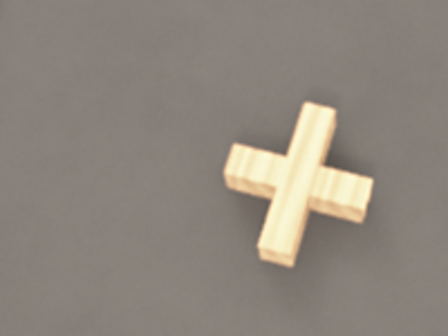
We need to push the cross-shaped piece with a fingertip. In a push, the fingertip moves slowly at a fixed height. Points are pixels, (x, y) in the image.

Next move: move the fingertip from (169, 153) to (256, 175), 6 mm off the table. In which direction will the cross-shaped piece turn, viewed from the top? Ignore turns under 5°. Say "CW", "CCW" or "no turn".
no turn

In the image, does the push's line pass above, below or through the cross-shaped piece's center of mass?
Through it

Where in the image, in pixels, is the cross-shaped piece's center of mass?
(298, 183)

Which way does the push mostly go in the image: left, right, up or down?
right
